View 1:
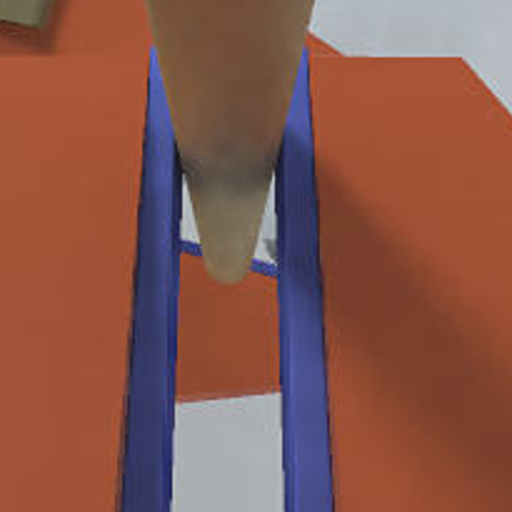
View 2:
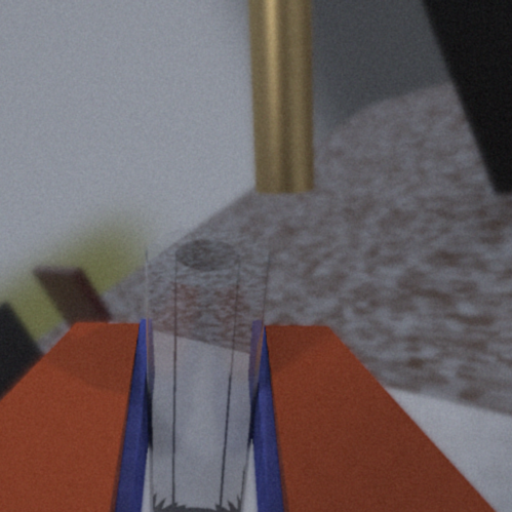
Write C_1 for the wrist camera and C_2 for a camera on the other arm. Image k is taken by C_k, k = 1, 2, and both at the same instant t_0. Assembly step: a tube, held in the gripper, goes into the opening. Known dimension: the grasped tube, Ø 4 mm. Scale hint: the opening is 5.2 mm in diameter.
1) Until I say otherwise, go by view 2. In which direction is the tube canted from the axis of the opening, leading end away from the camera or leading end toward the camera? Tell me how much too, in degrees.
16.8° toward

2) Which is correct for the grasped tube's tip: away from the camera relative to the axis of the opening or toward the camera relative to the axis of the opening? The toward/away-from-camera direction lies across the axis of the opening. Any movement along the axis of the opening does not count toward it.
Toward

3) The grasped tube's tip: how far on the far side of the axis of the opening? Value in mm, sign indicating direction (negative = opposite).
-4

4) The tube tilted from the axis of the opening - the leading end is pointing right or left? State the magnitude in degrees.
6.8° right

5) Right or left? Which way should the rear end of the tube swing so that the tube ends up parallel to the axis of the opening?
Right
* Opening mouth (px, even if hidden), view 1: (313, 221)
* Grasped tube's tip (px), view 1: (228, 259)
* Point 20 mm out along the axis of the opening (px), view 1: (246, 202)
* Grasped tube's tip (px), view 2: (284, 190)
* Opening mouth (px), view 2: (208, 254)
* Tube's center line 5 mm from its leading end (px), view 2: (282, 114)
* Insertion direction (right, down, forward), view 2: [-0.04, 0.86, 0.51]
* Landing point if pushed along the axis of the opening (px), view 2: (274, 285)
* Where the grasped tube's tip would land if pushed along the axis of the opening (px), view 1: (254, 264)

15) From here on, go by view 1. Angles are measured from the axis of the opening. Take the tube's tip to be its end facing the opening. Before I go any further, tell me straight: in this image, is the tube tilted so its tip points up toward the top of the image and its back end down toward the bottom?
No

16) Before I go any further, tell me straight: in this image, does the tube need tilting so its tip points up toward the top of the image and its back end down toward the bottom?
Yes
